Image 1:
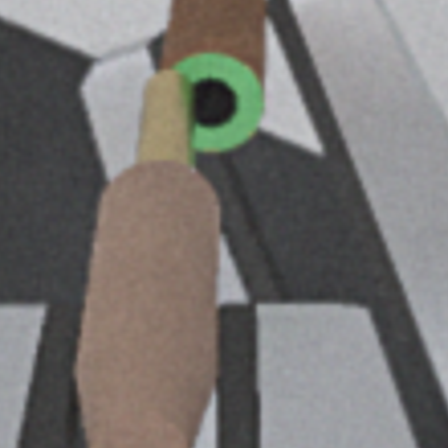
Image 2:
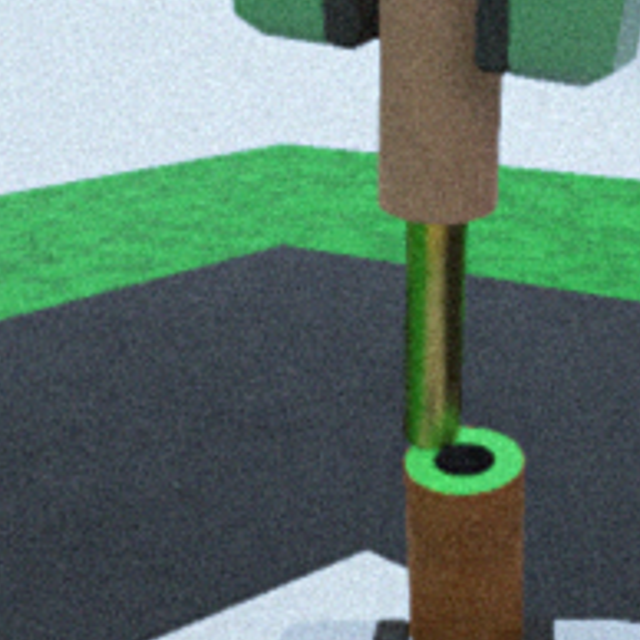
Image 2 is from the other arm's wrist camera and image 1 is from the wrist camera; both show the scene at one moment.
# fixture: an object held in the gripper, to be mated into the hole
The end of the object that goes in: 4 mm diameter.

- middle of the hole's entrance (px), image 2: (464,460)
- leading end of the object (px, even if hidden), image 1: (169,91)
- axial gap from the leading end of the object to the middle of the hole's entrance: 0 mm
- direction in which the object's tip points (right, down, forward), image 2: [-0.05, 0.93, 0.38]
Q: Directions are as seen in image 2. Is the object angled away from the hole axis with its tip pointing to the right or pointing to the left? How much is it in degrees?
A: left, 2°
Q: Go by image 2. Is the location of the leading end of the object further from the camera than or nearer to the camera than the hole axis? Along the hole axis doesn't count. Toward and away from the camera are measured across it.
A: further
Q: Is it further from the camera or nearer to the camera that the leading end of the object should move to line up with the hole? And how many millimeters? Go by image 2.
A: nearer, 2 mm
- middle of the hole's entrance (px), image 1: (210,102)
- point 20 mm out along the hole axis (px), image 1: (197,253)
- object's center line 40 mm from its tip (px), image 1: (141,431)
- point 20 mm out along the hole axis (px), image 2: (461,190)
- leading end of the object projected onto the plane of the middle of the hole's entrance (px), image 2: (431,442)
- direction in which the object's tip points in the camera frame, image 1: [-0.03, -0.27, 0.96]
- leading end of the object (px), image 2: (431,440)
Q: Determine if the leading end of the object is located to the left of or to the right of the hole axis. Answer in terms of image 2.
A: left
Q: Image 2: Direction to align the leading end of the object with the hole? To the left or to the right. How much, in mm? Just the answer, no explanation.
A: right, 2 mm
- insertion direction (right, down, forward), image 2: [-0.01, 0.92, 0.40]
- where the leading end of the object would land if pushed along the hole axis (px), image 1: (170,89)
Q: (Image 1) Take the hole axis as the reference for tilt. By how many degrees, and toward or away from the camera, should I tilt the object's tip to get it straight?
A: 2 degrees, toward the camera.
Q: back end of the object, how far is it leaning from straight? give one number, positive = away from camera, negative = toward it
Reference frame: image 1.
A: -2°
